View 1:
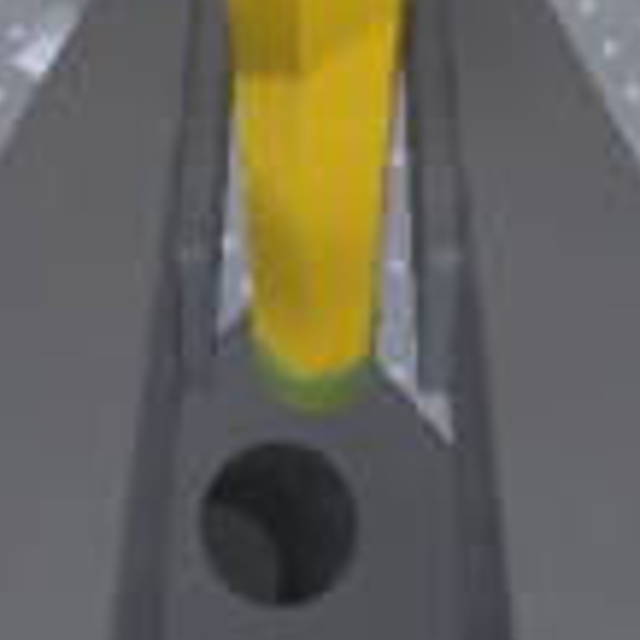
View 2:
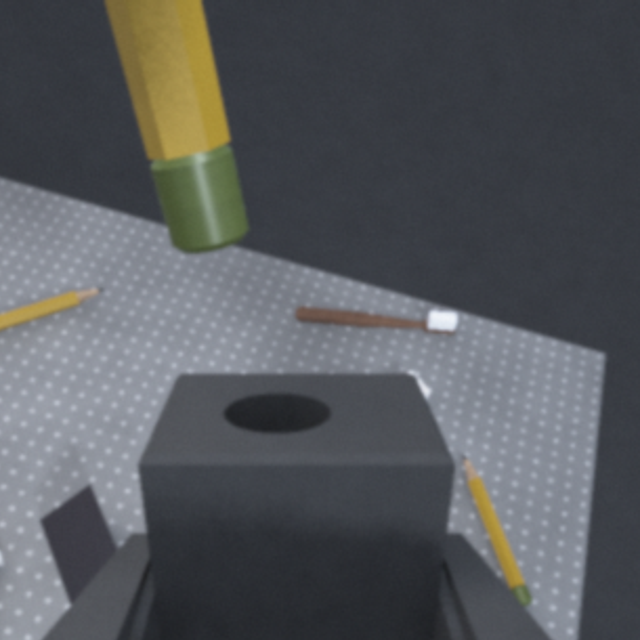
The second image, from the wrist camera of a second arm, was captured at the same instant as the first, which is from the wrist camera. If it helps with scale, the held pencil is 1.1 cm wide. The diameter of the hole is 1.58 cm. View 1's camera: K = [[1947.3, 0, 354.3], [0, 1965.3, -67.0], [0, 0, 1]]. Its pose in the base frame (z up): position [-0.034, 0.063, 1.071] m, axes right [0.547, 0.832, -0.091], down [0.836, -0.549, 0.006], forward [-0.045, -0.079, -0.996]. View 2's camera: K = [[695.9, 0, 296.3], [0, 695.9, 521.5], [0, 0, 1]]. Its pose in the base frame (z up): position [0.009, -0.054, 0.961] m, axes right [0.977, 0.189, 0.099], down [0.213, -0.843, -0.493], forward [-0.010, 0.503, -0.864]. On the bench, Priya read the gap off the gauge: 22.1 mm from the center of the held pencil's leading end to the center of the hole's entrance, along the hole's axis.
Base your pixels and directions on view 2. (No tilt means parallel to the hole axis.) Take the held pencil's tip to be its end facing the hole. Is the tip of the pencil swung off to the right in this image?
Yes.
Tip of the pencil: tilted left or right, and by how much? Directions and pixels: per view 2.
Right by 10.6°
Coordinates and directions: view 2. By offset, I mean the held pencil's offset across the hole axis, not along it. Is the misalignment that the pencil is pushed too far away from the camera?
Yes
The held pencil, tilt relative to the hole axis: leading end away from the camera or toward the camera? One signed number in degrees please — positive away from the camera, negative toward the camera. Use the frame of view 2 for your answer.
+4.9
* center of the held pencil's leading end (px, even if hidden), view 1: [316, 353]
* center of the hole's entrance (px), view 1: [279, 523]
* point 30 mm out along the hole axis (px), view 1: [343, 475]
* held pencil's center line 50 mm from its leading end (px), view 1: [318, 149]
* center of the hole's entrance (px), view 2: [277, 412]
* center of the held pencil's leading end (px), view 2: [211, 243]
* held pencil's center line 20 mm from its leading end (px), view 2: [171, 77]
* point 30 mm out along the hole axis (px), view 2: [274, 186]
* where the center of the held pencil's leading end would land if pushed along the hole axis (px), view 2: [220, 393]
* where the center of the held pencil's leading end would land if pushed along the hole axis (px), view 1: [273, 400]
